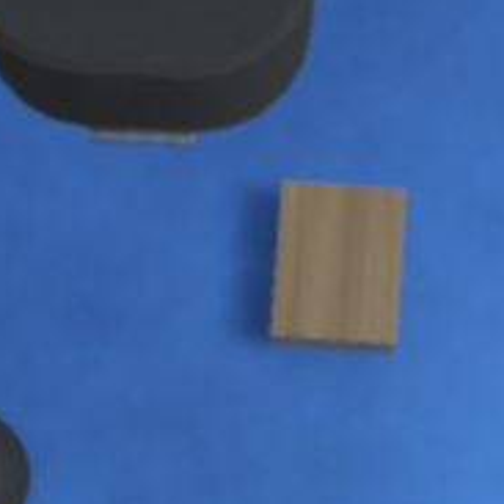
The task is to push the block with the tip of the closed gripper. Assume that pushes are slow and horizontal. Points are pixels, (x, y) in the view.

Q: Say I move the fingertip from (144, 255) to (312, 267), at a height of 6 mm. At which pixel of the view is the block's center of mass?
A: (337, 268)

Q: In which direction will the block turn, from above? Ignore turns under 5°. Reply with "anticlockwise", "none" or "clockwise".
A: none
